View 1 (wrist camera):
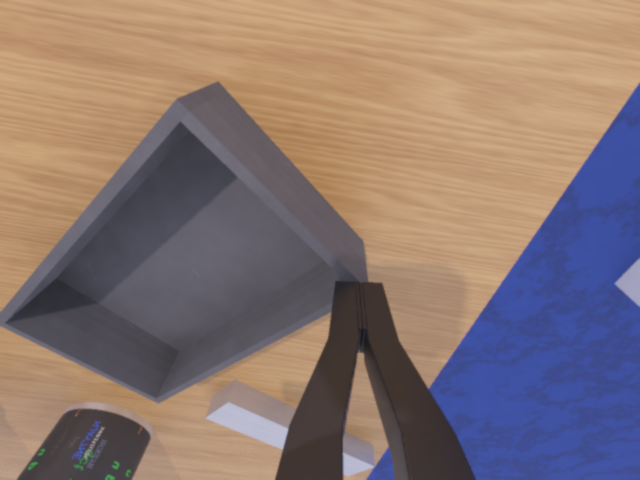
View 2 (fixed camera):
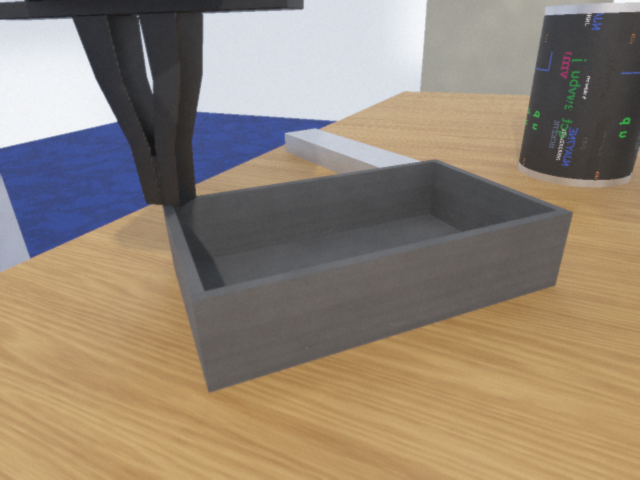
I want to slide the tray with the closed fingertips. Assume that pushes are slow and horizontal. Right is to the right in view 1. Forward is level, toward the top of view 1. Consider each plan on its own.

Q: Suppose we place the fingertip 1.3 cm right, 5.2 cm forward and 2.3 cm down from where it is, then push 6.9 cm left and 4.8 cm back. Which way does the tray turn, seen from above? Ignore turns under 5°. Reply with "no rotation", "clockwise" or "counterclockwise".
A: no rotation

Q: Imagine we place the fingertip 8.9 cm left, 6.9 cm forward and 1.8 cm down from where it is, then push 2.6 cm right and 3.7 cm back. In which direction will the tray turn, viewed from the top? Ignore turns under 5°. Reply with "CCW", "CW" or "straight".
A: CW

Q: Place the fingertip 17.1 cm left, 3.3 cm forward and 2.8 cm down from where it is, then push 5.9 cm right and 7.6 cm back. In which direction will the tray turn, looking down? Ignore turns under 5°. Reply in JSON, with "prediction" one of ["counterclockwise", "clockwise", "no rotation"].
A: {"prediction": "counterclockwise"}

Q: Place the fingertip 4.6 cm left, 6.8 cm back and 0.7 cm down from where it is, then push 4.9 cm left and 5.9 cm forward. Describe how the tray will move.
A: It slides, and turns clockwise by about 25° (seen from above).

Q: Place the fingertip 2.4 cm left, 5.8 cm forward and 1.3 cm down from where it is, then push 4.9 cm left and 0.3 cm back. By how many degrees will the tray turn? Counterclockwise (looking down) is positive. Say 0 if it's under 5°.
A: 22

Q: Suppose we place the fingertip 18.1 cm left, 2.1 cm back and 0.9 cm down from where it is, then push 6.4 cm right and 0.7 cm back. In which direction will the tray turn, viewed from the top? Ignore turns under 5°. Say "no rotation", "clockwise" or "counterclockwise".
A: counterclockwise

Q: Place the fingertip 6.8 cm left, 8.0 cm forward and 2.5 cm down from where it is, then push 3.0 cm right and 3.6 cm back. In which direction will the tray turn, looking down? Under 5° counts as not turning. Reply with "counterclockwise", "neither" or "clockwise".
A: clockwise

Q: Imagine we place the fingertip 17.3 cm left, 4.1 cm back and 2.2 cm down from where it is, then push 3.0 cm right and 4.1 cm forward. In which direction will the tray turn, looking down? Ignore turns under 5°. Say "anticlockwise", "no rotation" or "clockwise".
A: clockwise

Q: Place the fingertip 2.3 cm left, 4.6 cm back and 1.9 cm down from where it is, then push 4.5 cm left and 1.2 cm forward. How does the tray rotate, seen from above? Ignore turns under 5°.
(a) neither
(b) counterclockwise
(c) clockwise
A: c
